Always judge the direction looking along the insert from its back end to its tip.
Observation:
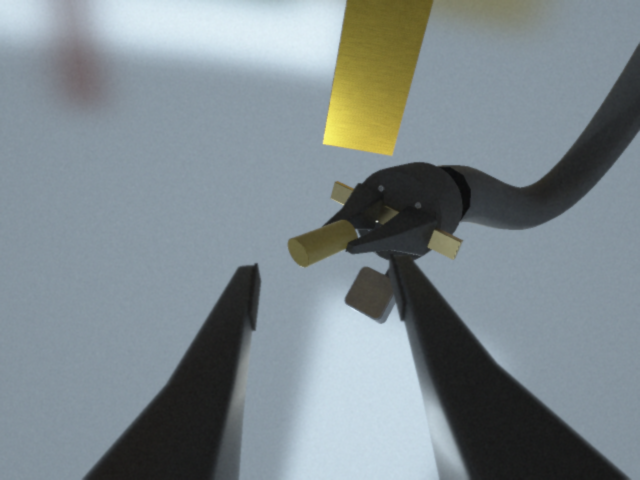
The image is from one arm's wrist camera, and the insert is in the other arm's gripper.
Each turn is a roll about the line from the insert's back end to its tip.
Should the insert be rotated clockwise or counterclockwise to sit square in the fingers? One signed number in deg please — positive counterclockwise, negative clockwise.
-30

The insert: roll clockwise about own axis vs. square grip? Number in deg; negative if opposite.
-30
